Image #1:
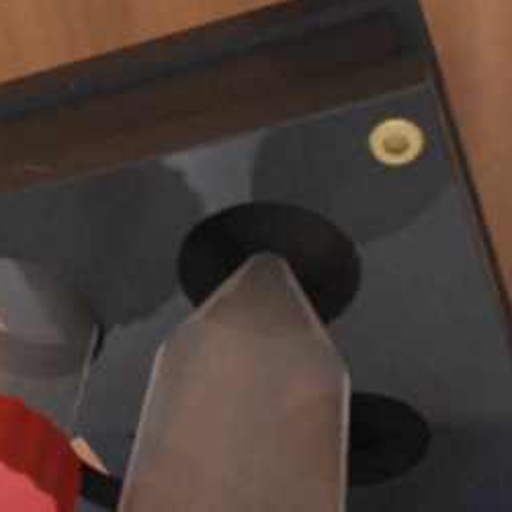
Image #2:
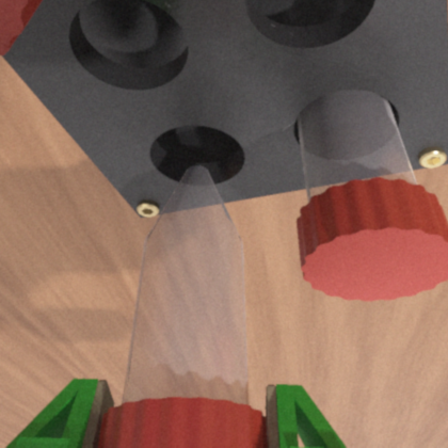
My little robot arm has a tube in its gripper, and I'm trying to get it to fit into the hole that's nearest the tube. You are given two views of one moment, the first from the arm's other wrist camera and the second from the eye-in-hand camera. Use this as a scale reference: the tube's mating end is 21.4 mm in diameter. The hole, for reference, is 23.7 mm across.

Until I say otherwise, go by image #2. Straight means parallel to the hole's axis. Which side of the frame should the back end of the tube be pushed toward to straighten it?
Left
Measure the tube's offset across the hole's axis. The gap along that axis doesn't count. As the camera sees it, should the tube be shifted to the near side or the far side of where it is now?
the near side
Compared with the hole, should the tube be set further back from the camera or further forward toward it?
Further forward
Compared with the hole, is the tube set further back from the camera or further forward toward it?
Further back
